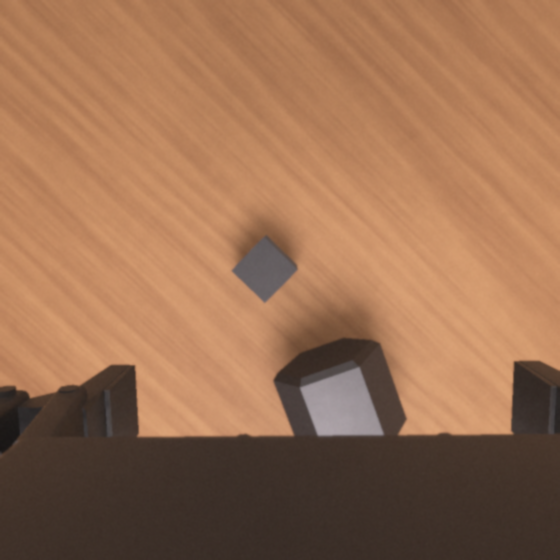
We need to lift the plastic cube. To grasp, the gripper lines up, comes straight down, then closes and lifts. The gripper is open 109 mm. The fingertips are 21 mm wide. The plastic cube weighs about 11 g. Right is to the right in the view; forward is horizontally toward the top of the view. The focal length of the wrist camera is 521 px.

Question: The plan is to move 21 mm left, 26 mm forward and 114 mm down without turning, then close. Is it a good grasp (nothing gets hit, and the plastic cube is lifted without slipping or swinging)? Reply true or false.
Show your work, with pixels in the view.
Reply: Open fingertips: (159, 268) and (376, 265)
Their height above the table: 11 mm
Way in: clear.
The fingers overlap it by 12 mm from their tips.
Width at the pads: 31 mm
Once gripped, the pads press on it head-on.
Weight: about 11 g
Center of mass: (265, 267), 0 mm horizontally from the middle of where it's gripped
The pads can hold that.
Answer: true

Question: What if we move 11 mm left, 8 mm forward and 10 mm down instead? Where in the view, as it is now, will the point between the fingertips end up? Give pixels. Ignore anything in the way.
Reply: (285, 361)

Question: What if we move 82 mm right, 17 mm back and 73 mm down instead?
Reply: (502, 375)

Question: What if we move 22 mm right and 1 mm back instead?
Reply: (398, 400)

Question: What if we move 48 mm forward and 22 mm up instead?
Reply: (330, 237)

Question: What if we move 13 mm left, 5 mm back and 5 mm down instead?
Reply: (278, 406)

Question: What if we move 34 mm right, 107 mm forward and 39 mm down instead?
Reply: (420, 53)

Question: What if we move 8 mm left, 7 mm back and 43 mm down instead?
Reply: (295, 374)
